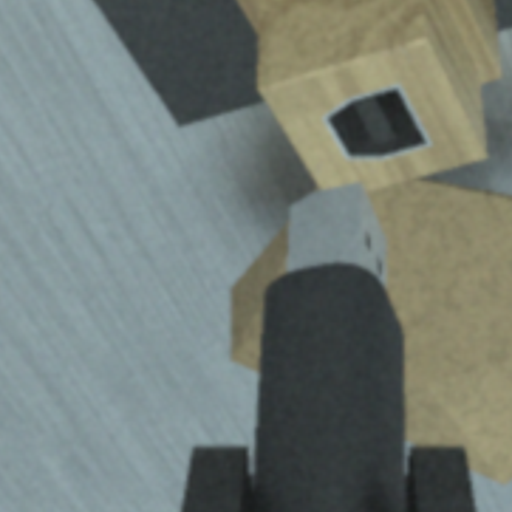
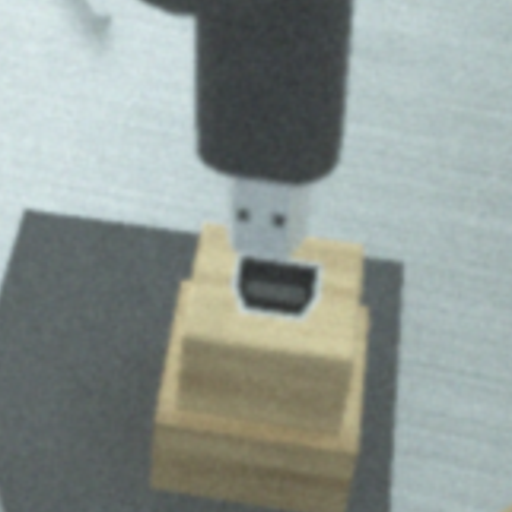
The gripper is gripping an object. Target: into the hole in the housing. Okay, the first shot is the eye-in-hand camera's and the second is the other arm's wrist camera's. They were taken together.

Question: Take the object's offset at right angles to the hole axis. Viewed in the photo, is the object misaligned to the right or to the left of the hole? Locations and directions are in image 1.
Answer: Left
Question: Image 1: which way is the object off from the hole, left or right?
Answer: left
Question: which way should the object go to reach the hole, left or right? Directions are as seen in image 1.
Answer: right
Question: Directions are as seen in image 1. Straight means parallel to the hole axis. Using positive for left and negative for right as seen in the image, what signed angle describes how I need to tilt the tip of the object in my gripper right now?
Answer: 2°
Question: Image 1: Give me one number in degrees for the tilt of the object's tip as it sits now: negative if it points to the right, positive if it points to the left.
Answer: -2°
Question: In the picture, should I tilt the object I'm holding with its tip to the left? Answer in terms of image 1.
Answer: Yes
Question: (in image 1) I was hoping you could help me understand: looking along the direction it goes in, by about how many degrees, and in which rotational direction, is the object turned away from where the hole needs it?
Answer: 4° clockwise
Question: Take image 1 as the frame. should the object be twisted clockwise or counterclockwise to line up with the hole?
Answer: counterclockwise
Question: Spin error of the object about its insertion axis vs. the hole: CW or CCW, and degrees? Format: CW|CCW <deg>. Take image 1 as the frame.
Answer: CW 4
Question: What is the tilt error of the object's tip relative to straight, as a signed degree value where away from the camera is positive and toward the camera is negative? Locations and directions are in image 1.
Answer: +3°
